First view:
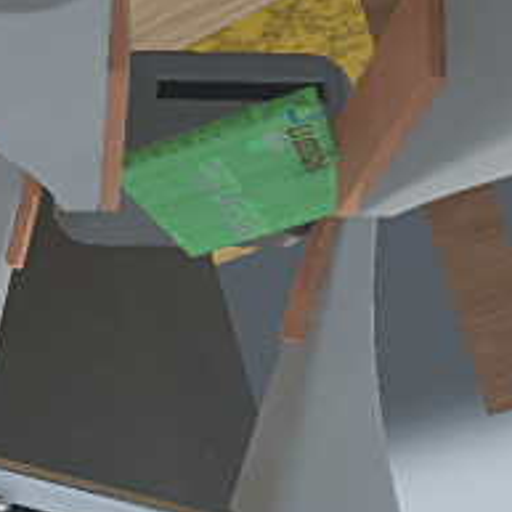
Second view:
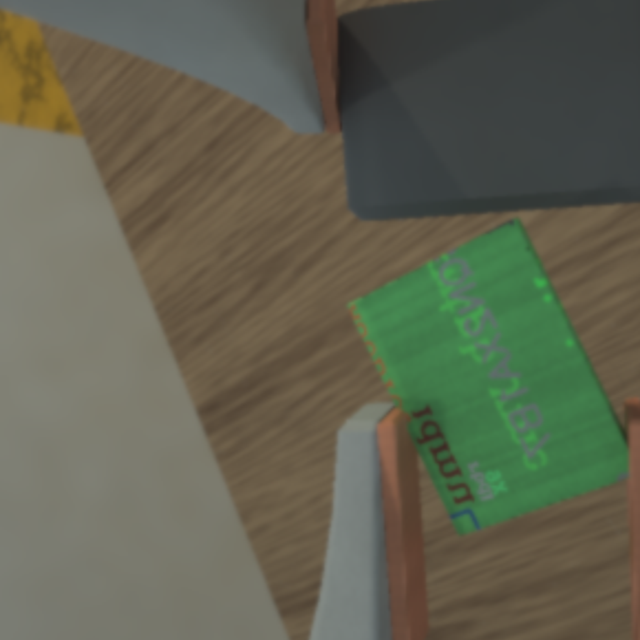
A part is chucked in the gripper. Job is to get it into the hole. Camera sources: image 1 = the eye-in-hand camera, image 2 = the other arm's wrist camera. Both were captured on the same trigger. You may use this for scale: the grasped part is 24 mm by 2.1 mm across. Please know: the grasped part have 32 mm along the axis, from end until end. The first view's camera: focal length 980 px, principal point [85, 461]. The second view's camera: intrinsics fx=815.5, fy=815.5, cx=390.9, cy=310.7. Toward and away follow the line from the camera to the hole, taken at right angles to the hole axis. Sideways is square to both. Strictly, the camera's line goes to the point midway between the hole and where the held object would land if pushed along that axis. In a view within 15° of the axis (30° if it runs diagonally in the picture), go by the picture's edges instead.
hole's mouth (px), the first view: [240, 88]
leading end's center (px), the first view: [271, 226]
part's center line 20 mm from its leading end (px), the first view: [235, 172]
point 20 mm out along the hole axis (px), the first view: [265, 8]
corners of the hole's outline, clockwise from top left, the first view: [157, 77], [323, 80], [324, 99], [157, 96]
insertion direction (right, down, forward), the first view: [0.00, 0.14, 0.99]
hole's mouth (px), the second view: [479, 213]
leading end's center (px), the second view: [429, 262]
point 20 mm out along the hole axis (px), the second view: [486, 348]
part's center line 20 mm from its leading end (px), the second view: [502, 413]
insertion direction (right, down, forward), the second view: [-0.07, -0.99, -0.10]
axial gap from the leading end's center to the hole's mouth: 5.7 mm
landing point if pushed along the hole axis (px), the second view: [426, 214]
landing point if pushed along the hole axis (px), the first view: [264, 241]

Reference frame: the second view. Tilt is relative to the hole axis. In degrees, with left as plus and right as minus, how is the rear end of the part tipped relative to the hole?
-23°

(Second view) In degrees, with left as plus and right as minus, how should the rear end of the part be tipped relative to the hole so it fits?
+23°

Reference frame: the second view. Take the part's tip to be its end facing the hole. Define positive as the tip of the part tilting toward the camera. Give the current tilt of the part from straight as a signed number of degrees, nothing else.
-5

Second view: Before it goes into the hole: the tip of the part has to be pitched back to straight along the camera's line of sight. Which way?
Toward the lens

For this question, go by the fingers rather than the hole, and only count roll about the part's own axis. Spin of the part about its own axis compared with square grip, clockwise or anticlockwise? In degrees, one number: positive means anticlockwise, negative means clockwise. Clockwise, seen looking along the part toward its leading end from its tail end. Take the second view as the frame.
11

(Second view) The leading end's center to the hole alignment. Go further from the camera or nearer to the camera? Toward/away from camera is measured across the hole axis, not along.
further

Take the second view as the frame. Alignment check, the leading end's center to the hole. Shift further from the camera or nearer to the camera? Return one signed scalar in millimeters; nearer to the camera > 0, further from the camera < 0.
-22.9

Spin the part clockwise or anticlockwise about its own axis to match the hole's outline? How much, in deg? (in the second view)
clockwise, 11°

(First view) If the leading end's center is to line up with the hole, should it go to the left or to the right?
left

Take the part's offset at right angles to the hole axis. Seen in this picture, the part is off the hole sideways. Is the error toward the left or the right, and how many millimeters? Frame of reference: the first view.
Toward the right, 11.4 mm

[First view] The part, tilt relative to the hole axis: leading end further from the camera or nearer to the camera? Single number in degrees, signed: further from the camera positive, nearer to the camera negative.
10

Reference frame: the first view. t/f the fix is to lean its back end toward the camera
false
